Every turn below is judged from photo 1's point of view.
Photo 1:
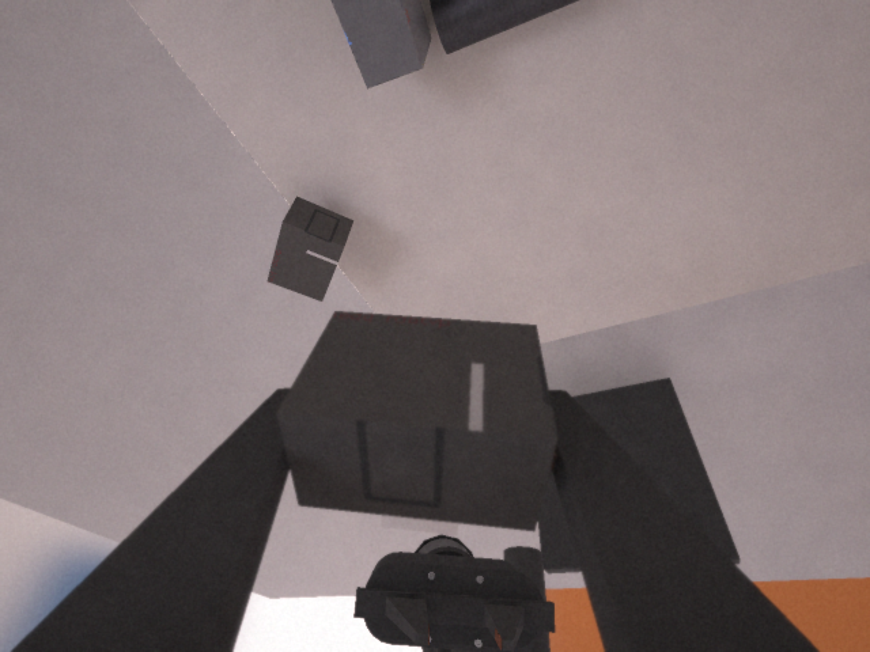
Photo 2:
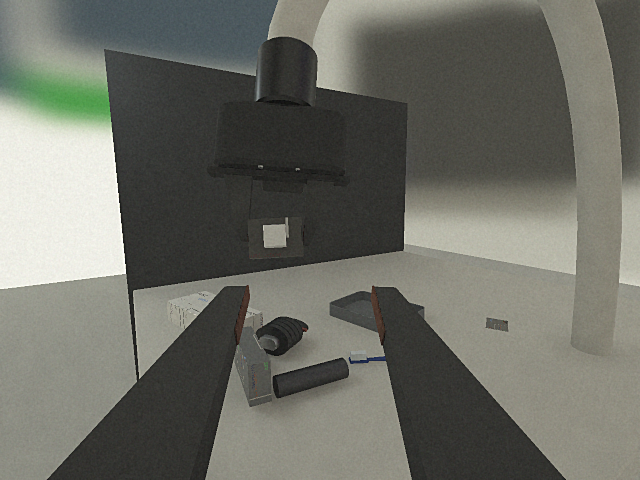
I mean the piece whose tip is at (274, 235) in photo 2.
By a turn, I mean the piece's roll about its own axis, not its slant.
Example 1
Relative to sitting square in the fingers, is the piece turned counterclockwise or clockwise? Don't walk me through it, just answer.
Clockwise
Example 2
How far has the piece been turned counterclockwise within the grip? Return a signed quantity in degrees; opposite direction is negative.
-7
